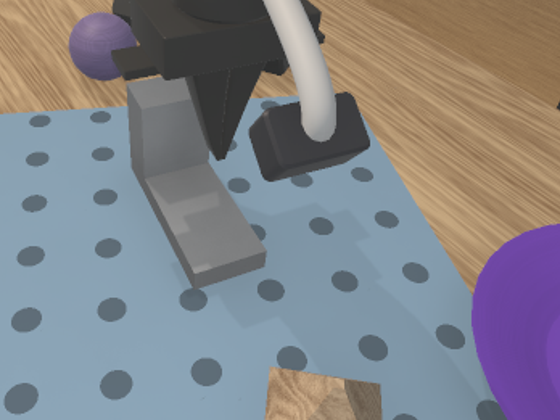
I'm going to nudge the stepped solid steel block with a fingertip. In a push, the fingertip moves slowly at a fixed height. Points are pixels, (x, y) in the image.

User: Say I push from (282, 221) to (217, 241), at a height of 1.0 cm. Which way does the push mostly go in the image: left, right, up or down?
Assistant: left

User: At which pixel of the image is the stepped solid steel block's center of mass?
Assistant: (181, 165)

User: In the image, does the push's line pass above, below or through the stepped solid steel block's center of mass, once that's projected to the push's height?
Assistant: Below it

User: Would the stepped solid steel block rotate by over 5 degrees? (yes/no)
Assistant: yes
